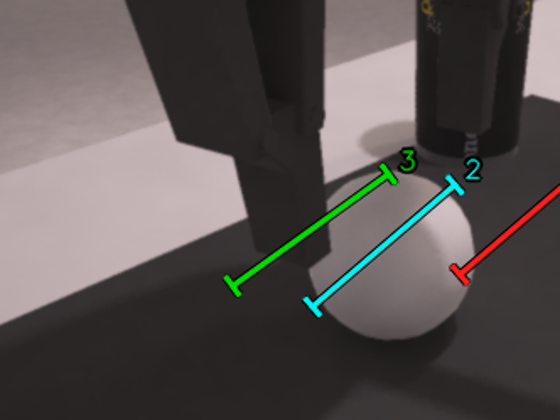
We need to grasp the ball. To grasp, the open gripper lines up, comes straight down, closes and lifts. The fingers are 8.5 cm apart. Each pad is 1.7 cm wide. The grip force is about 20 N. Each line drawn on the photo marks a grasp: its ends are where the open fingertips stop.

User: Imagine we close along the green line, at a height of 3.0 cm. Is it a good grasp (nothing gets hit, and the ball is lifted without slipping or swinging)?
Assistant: No.
